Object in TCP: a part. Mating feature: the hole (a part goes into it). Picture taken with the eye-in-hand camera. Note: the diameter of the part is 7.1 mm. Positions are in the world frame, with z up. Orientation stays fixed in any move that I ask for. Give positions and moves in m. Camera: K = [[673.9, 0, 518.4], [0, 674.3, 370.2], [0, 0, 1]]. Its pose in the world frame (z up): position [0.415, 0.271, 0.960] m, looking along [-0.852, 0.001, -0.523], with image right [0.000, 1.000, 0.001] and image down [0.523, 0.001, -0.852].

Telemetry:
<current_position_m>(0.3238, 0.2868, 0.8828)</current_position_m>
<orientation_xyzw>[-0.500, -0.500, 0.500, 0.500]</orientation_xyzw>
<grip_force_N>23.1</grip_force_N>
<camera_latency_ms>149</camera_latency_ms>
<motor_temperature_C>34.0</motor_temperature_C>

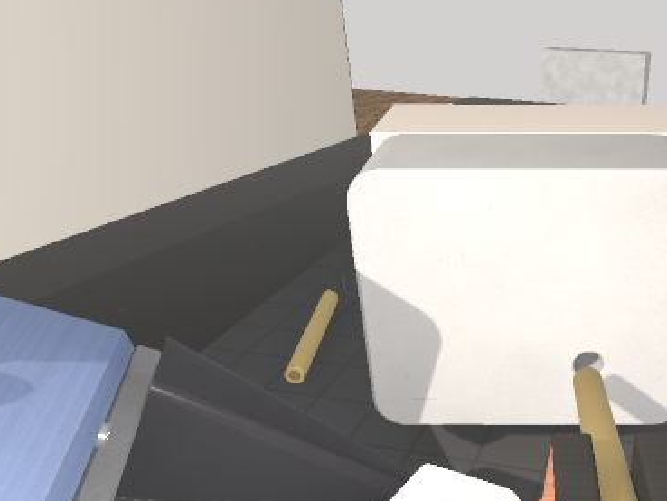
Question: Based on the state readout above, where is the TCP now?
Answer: (0.3238, 0.2868, 0.8828)
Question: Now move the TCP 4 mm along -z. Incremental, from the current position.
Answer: (0.0000, 0.0000, -0.0040)
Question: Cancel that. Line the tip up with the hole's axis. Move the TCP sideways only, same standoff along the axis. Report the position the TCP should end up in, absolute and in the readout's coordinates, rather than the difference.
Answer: (0.3238, 0.2881, 0.8810)
